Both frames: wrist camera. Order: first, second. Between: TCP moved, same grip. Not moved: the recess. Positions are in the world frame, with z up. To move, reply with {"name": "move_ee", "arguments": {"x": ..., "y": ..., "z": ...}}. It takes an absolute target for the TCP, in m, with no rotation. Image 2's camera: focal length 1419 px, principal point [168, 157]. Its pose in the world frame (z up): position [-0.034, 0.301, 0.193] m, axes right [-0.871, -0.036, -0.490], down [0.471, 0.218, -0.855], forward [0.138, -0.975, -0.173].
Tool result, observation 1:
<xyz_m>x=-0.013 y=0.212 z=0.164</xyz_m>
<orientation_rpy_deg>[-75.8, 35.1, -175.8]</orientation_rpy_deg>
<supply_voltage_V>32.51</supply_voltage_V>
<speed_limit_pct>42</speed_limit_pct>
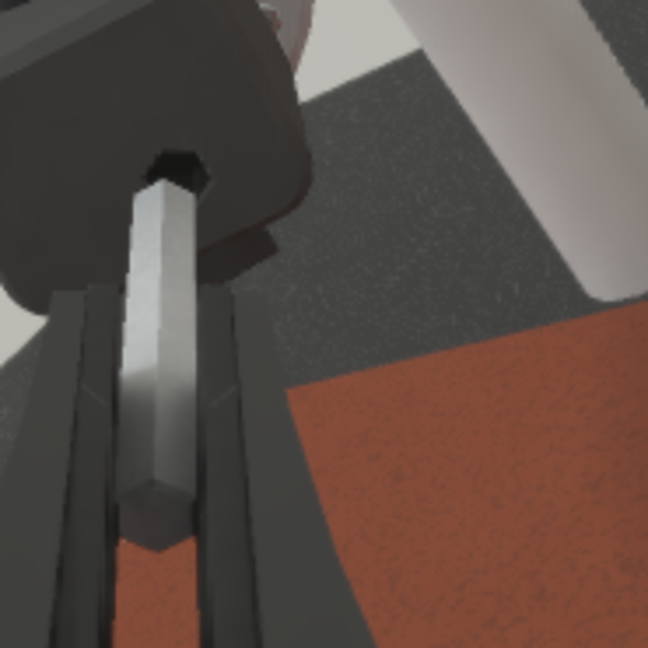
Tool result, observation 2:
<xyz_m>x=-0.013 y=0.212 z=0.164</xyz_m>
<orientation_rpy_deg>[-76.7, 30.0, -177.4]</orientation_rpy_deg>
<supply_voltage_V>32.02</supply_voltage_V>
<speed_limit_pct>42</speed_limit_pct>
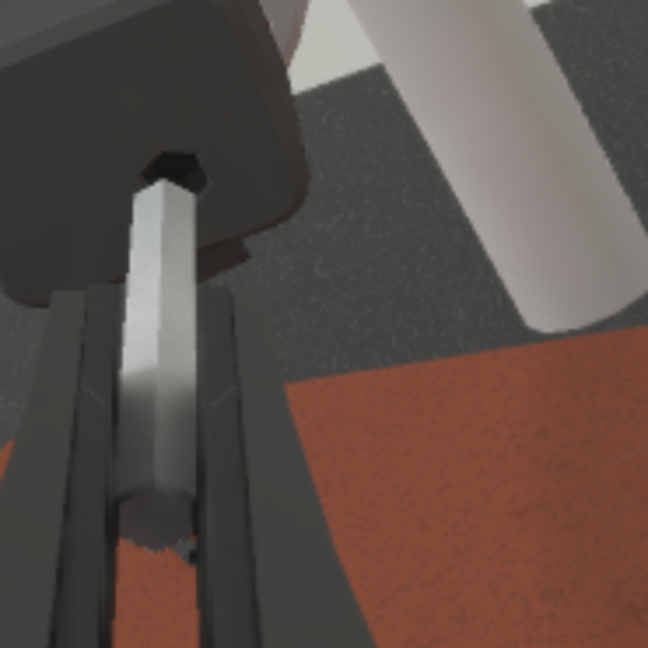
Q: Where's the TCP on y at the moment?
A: 0.212 m
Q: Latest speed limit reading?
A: 42%
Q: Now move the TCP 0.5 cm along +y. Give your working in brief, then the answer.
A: Now at x=-0.013 y=0.212 z=0.164
Move by x=0.000 y=0.005 z=0.000
x: -0.013 + 0.000 = -0.013
y: 0.212 + 0.005 = 0.217
z: 0.164 + 0.000 = 0.164
So: {"name": "move_ee", "arguments": {"x": -0.013, "y": 0.217, "z": 0.164}}
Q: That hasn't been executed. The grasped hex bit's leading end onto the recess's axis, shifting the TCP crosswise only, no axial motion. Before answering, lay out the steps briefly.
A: Now at x=-0.013 y=0.212 z=0.164
Move by x=0.000 y=0.000 z=-0.002
x: -0.013 + 0.000 = -0.013
y: 0.212 + 0.000 = 0.212
z: 0.164 - 0.002 = 0.162
So: {"name": "move_ee", "arguments": {"x": -0.013, "y": 0.212, "z": 0.162}}
